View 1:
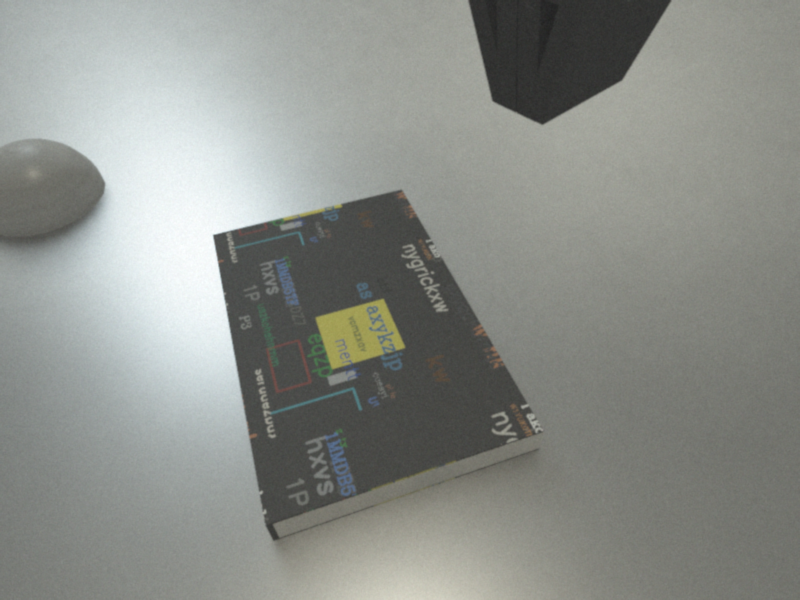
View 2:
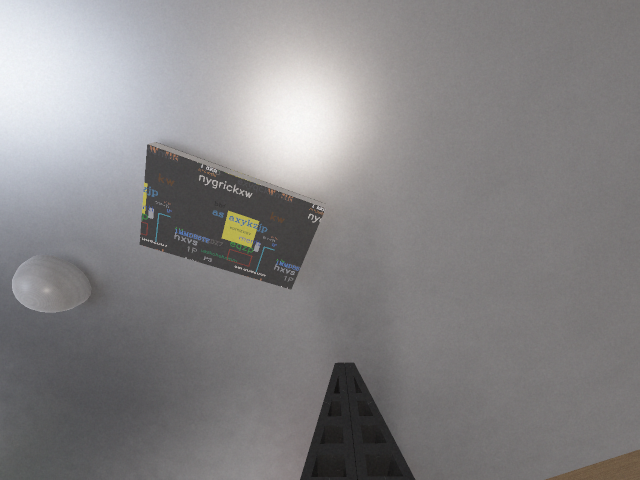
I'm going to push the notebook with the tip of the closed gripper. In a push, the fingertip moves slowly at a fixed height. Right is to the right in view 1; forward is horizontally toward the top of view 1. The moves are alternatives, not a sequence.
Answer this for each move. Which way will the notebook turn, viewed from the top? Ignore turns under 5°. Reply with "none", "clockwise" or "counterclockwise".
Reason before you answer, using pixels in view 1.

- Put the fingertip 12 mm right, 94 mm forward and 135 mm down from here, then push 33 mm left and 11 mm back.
Center of mass: (351, 326)
Path: (496, 290) to (417, 312)
Looking along the push, its line passes 2 mm left of the center of mass.
That leaves almost no lever to turn it.
Answer: none

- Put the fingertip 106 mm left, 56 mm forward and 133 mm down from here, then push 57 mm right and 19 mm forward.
Center of mass: (351, 326)
Path: (188, 368) to (344, 326)
The line of the push goes through the center of mass.
That leaves almost no lever to turn it.
Answer: none
